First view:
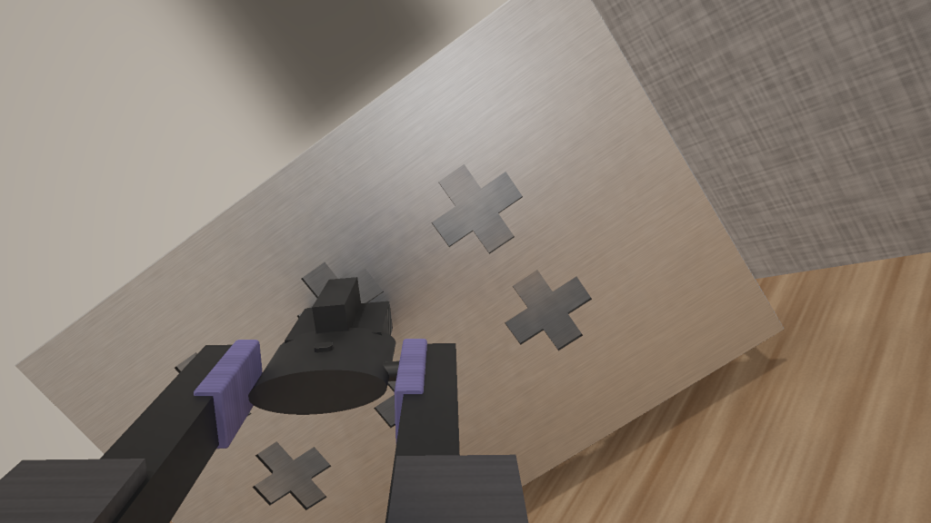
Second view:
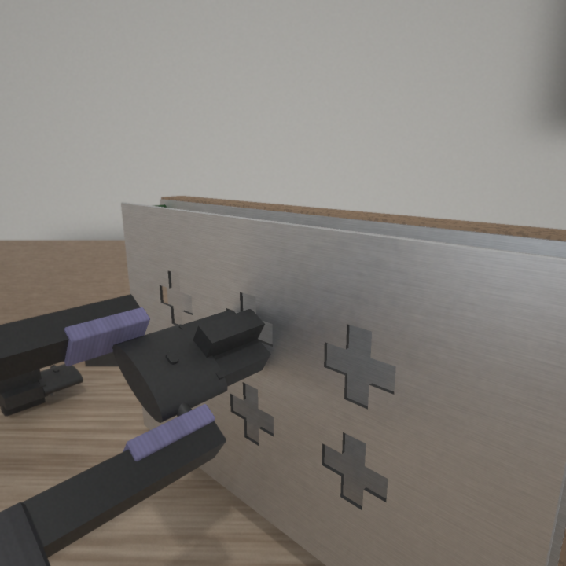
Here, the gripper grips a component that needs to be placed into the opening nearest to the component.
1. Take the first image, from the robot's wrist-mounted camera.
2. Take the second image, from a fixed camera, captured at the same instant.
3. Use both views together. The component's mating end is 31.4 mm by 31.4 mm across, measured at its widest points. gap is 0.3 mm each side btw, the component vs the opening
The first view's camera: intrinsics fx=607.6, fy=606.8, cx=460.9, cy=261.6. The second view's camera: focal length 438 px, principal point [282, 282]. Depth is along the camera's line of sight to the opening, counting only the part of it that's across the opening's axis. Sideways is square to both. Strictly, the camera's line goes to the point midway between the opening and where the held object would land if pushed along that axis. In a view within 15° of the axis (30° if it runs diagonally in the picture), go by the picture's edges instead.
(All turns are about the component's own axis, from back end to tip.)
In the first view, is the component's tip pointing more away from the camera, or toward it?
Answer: Away

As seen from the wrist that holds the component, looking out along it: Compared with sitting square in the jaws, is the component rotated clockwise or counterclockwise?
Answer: Counterclockwise

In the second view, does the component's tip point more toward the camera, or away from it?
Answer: Away
